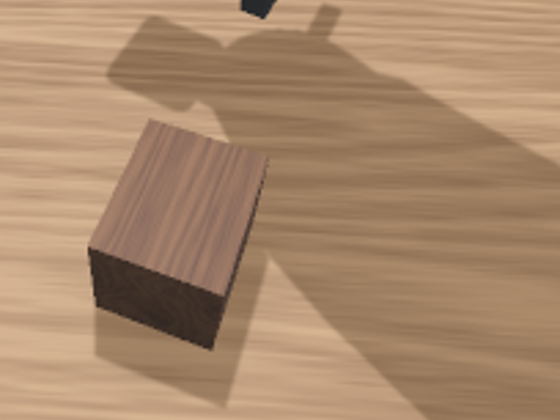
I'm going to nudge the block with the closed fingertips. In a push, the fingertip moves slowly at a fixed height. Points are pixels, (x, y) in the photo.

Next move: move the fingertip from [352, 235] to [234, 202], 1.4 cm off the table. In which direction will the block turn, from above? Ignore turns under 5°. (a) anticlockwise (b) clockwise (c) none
a
